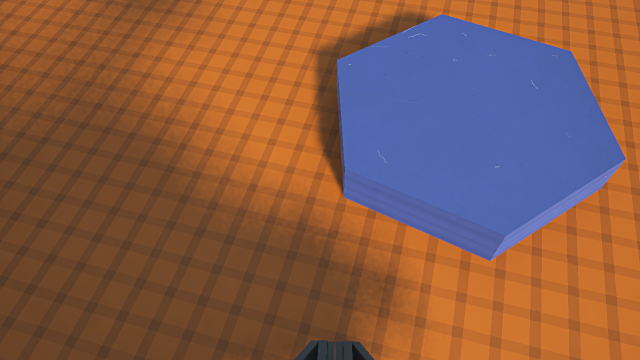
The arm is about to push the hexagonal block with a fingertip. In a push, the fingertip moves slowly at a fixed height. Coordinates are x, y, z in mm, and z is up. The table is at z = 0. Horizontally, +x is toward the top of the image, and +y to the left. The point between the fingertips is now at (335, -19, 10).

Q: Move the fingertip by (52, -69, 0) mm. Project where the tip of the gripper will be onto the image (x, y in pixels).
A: (579, 158)

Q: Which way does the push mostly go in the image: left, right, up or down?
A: right

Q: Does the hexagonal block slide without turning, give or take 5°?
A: No.

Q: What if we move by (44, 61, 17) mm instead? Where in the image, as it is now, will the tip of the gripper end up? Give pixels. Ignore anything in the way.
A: (83, 151)
